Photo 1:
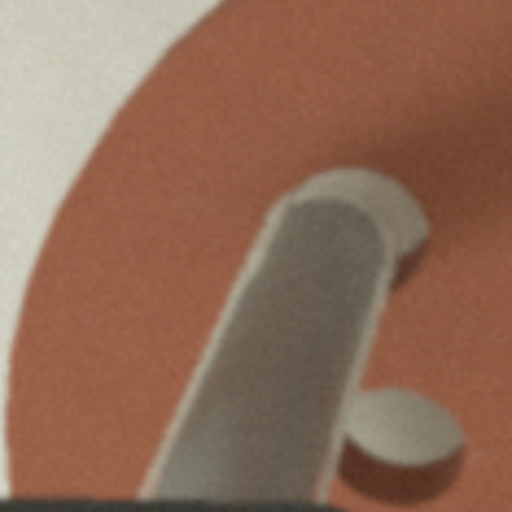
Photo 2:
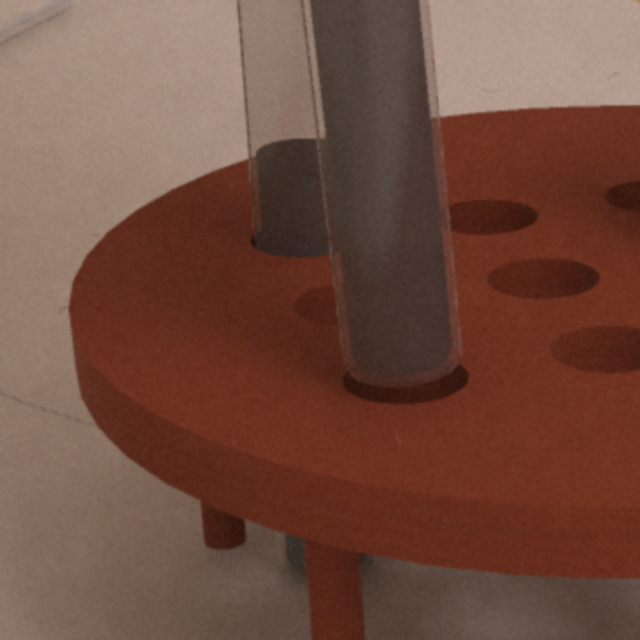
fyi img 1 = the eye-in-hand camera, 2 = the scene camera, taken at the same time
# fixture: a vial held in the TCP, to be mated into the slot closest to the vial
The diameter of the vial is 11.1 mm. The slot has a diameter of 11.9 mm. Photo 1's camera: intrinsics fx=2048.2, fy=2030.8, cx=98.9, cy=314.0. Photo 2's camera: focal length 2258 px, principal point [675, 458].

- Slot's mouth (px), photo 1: [354, 235]
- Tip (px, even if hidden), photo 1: [330, 242]
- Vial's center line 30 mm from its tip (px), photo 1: [262, 421]
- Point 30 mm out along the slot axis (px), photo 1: [290, 431]
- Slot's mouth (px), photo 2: [405, 378]
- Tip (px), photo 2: [403, 365]
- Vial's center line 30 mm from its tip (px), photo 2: [370, 51]
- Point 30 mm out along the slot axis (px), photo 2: [391, 68]
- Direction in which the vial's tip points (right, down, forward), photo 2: [0.05, 0.90, 0.44]
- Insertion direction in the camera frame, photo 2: [-0.01, 0.90, 0.43]
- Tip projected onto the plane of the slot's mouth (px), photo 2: [404, 385]
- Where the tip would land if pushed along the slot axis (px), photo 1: [334, 231]
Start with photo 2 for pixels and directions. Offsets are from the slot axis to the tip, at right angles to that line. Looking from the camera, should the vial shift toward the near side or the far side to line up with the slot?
Far side
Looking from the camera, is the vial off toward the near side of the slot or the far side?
Near side
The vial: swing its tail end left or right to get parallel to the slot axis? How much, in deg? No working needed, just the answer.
Right, 3°
